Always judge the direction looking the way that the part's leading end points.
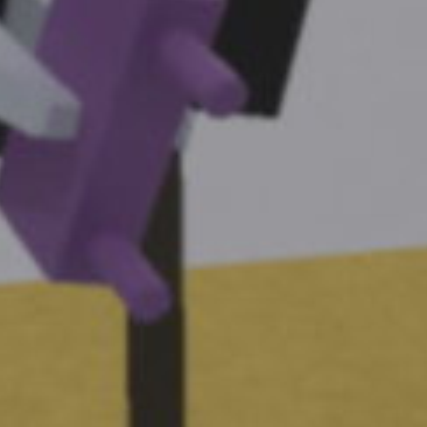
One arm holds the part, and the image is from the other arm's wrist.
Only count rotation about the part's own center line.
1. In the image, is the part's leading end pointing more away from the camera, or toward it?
toward
